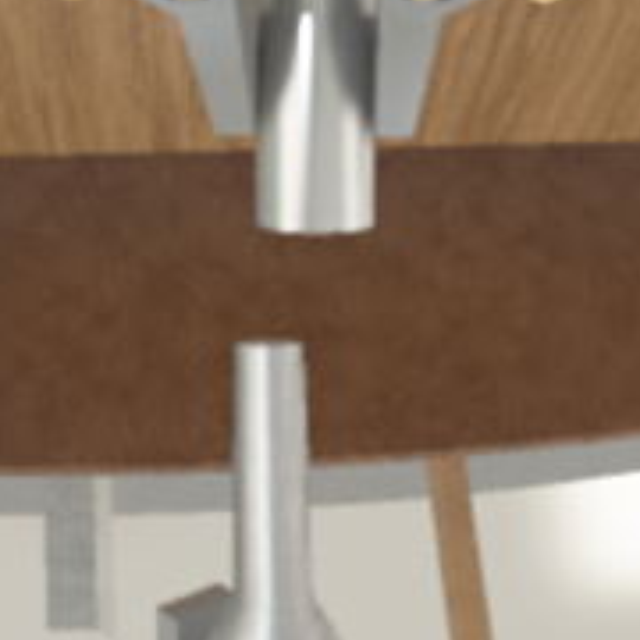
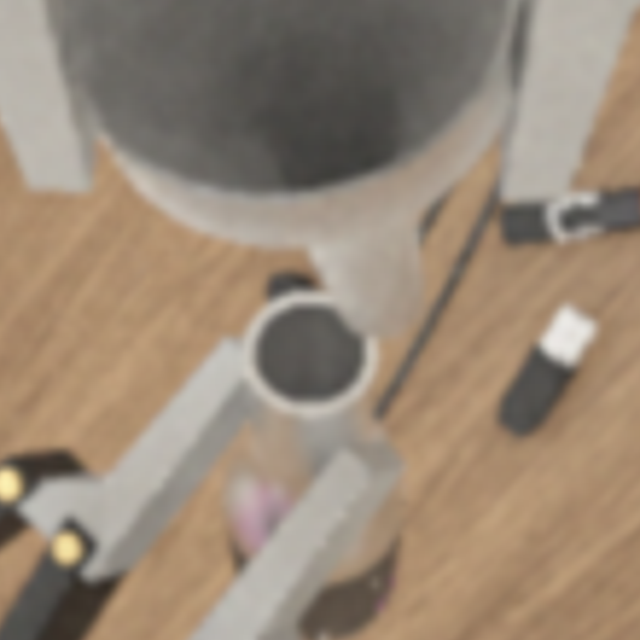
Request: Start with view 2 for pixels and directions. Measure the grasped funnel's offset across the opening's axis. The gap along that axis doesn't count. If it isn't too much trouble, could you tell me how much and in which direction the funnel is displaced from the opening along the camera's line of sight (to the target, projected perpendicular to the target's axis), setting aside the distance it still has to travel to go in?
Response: 2 mm toward the camera
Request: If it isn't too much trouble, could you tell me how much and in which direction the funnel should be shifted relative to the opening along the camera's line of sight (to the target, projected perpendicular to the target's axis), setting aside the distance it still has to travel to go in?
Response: 2 mm away from the camera
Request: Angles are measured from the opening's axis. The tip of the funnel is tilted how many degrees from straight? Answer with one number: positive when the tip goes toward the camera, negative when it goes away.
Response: -6.5°
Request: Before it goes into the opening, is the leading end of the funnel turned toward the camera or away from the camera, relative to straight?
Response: away
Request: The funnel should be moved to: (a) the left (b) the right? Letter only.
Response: a
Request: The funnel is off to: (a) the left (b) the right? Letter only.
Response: b
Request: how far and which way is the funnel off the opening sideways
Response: 10 mm right
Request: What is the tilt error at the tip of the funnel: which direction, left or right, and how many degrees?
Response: Right, 7.5°
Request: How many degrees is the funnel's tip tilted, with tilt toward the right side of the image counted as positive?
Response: 7.5°
